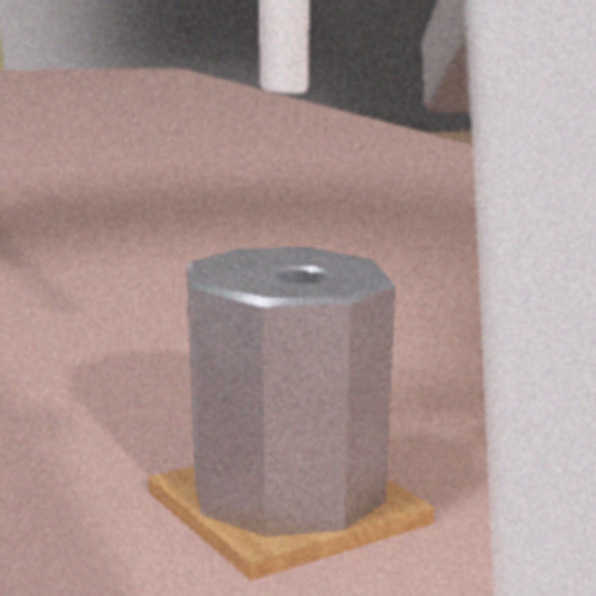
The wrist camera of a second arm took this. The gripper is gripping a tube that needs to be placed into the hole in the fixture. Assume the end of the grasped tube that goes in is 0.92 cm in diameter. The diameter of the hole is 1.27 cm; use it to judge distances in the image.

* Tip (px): (284, 89)
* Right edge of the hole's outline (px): (331, 275)
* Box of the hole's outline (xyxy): [272, 267, 331, 282]
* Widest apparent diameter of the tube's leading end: 42 px
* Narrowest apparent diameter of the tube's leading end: 5 px
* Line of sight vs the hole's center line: 75°
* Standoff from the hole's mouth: 37 mm
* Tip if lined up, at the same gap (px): (303, 90)
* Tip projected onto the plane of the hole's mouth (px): (284, 275)
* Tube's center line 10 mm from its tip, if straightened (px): (284, 34)
